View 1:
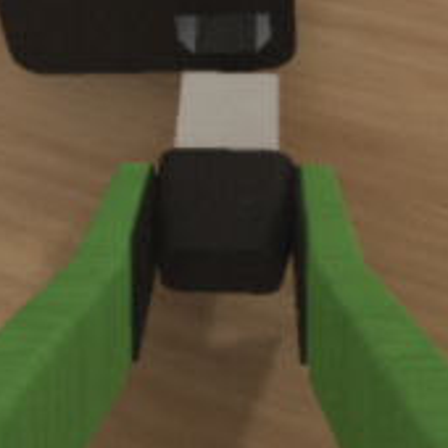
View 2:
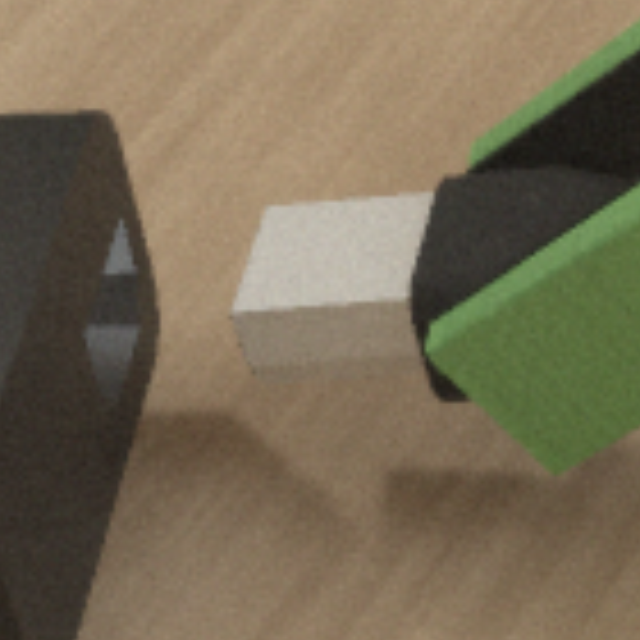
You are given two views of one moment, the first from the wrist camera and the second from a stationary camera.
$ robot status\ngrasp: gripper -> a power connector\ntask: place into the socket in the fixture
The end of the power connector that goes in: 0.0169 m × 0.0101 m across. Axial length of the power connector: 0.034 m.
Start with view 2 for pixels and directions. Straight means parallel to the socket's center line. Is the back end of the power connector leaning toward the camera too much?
Yes

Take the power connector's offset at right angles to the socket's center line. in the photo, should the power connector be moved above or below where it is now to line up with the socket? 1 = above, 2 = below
2

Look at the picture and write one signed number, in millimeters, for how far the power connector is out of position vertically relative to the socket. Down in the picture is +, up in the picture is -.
-1 mm

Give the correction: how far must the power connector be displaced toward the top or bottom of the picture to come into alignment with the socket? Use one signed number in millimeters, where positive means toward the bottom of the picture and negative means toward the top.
+1 mm

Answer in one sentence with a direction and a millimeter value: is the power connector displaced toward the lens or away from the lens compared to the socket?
It is displaced 1 mm away from the lens.

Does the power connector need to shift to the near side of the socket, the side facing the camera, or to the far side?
near

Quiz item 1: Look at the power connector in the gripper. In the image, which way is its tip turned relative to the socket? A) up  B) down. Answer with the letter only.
B

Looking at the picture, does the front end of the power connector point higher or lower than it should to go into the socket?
lower
